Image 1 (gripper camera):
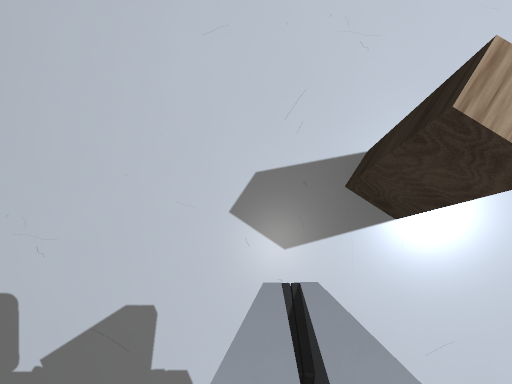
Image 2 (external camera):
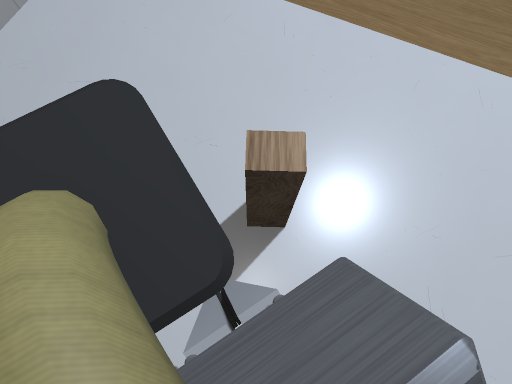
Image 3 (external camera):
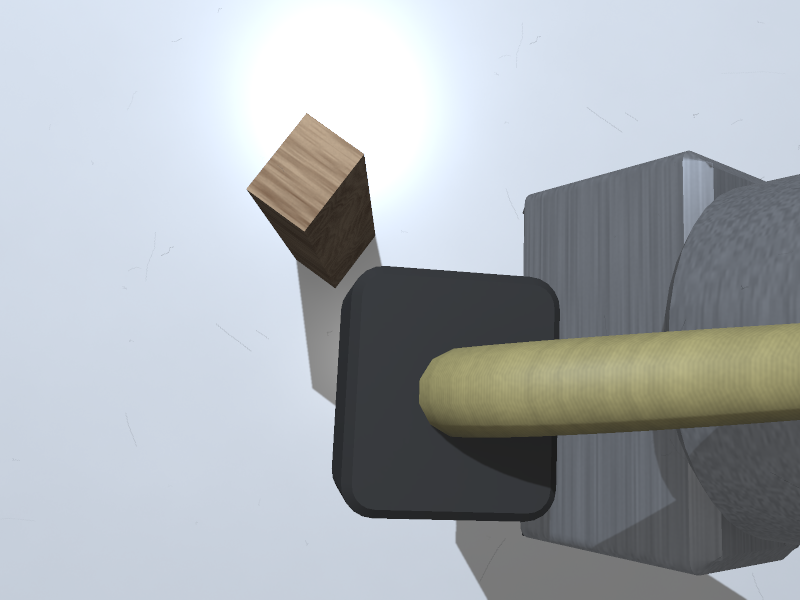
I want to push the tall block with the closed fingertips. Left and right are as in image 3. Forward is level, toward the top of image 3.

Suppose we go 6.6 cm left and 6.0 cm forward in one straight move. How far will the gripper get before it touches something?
About 5.9 cm
